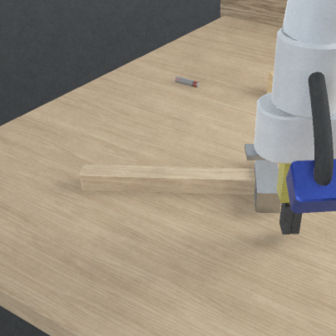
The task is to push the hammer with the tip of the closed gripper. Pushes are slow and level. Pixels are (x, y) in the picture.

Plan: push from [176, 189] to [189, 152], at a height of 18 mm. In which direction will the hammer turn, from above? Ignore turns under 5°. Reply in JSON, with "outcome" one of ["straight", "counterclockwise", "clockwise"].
{"outcome": "clockwise"}
